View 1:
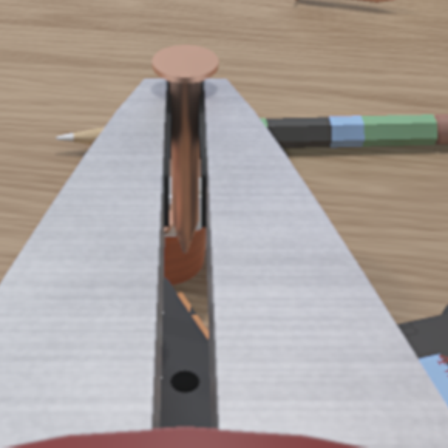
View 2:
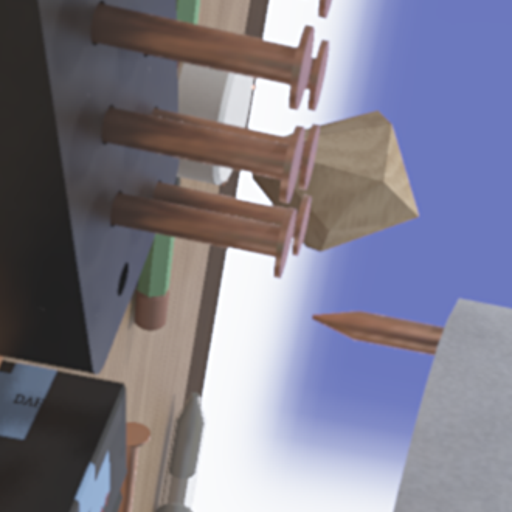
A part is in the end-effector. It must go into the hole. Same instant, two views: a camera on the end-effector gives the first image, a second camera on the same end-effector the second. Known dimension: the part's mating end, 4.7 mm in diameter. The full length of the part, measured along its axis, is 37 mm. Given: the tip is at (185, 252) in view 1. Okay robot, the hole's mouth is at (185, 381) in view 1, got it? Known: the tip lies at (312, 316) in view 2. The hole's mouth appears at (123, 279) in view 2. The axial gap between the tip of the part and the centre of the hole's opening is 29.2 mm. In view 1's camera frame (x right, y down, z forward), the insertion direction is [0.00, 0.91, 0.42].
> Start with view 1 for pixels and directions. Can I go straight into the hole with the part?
Yes. It's lined up and straight, so slide it straight in.
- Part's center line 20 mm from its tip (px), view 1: (185, 152)
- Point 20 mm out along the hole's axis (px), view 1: (185, 294)
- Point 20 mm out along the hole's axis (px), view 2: (253, 305)
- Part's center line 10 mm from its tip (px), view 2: (375, 329)
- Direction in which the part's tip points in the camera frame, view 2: [-0.98, -0.20, -0.09]
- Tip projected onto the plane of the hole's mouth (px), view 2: (123, 279)
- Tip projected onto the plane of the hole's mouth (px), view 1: (184, 381)
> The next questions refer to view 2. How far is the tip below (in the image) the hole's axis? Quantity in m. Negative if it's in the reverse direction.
0.0000
